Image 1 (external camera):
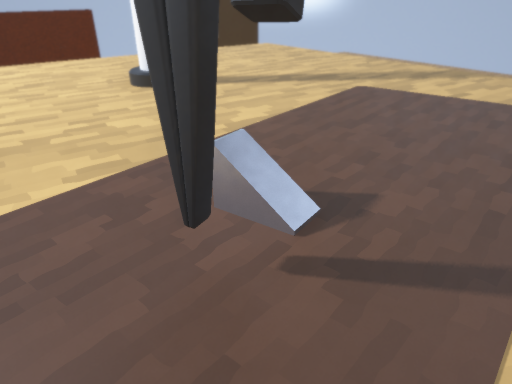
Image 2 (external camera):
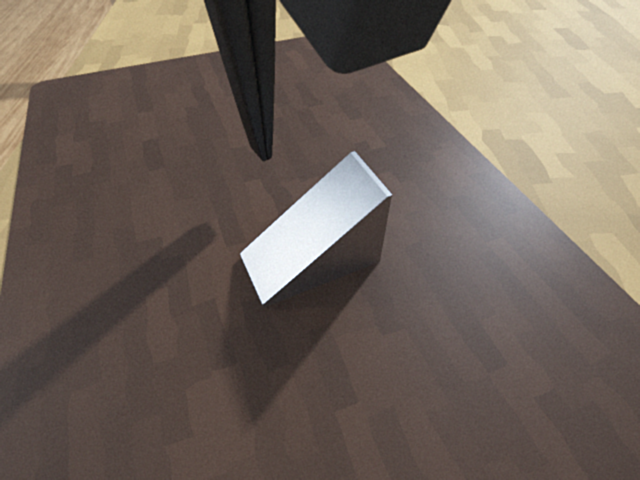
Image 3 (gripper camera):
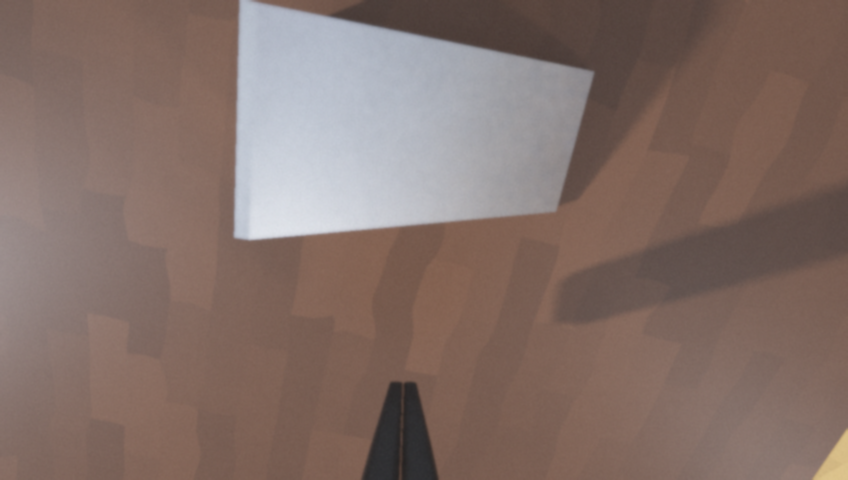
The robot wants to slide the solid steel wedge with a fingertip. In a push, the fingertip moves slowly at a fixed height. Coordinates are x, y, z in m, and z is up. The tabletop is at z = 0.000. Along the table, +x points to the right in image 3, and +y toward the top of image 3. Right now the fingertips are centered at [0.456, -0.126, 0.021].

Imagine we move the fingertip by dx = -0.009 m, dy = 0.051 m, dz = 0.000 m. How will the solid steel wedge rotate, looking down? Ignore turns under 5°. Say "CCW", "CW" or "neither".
CW
